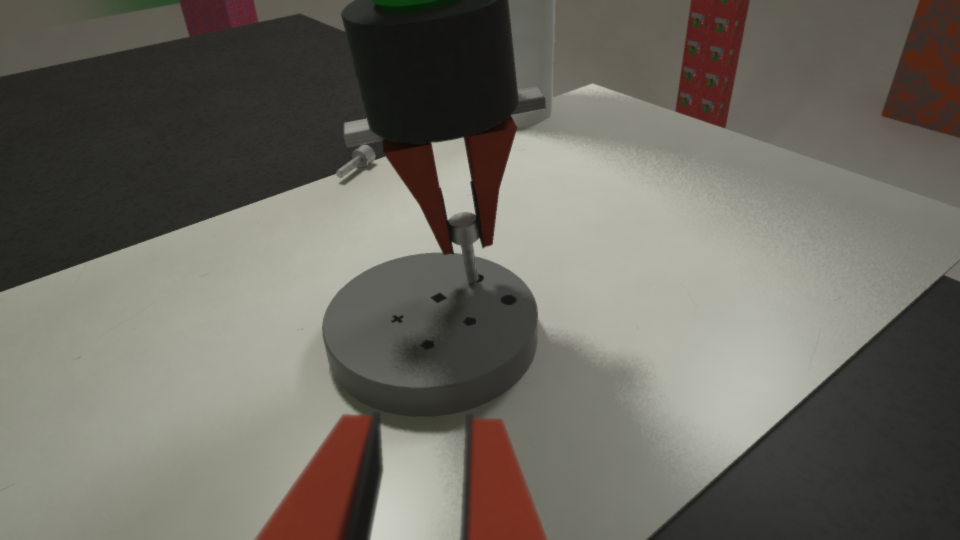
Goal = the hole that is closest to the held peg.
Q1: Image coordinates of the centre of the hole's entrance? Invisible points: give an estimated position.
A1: [476, 278]
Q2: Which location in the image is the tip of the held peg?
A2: [472, 279]
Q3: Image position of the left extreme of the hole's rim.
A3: [469, 278]
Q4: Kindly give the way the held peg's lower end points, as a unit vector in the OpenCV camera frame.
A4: [0.13, 0.80, 0.58]
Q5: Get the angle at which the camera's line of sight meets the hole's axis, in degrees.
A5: 54°
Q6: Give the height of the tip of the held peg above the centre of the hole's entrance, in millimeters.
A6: 1.8 mm
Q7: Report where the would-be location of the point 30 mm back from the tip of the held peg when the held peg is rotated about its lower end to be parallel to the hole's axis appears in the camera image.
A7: [470, 229]
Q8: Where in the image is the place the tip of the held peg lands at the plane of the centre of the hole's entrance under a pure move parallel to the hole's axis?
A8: [473, 282]
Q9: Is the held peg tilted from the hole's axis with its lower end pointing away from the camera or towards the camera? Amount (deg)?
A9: Away, 1°
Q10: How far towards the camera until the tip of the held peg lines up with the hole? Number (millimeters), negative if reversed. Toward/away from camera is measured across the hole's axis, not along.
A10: -3.6
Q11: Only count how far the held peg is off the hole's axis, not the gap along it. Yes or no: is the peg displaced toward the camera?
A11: Yes
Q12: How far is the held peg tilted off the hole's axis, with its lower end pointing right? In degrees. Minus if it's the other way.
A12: +6
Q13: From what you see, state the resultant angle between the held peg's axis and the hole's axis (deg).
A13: 6°
